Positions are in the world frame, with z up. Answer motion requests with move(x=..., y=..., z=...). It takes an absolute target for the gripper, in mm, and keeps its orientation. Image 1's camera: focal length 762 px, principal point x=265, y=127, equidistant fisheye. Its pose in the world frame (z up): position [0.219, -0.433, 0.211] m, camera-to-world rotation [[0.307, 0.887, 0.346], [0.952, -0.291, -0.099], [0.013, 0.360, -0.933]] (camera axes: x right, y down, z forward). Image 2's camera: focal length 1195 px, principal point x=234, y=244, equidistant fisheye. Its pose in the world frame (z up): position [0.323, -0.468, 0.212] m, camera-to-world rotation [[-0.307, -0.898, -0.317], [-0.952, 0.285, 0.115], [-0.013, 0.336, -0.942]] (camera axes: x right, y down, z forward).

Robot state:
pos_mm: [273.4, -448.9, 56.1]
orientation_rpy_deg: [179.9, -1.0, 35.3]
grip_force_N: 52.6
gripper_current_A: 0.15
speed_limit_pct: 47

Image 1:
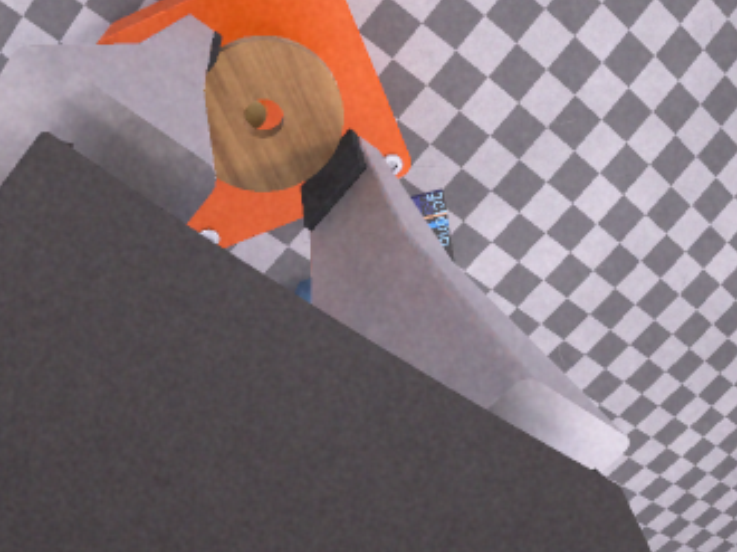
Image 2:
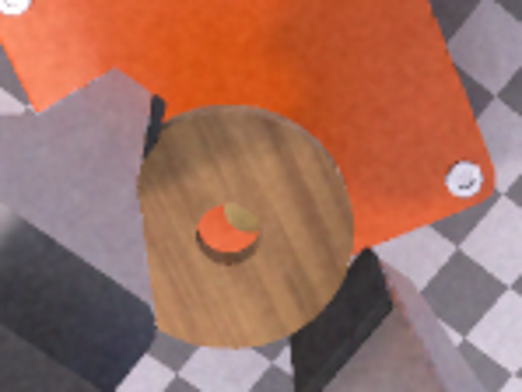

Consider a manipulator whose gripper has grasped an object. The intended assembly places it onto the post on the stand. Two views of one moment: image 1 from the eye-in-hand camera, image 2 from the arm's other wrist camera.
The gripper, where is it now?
[273.4, -448.9, 56.1]

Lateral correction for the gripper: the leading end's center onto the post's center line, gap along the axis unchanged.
move(x=273.9, y=-452.2, z=56.1)
